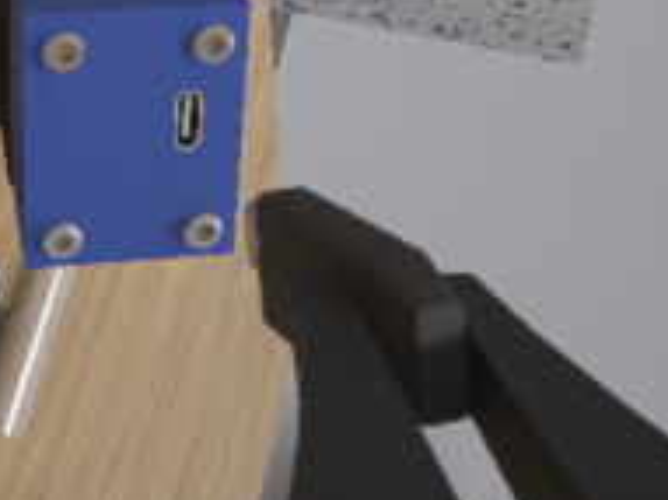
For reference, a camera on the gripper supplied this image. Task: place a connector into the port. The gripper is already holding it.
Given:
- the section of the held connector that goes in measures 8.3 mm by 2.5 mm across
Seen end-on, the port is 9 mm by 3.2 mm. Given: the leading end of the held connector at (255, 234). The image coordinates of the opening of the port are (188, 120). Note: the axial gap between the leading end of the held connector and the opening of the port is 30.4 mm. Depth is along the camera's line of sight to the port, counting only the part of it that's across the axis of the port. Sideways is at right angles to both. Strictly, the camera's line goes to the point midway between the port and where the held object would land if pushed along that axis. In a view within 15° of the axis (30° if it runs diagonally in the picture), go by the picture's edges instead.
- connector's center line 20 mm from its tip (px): (348, 298)
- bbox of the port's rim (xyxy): [176, 92, 199, 147]
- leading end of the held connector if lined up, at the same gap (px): (253, 258)
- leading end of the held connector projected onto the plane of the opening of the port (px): (189, 100)

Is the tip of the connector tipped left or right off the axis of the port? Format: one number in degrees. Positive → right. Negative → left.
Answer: -15

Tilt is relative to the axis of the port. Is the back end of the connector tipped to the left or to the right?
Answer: right

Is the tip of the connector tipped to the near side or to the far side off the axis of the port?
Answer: far side

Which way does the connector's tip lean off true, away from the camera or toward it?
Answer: Away

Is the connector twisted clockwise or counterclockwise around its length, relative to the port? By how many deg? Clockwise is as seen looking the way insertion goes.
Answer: 0°

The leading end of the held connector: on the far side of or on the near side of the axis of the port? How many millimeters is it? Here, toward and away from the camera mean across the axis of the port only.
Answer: 3.0 mm to the near side

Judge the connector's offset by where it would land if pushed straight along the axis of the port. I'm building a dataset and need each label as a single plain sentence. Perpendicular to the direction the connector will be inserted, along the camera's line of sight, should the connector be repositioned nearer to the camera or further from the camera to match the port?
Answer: It should be repositioned further from the camera.
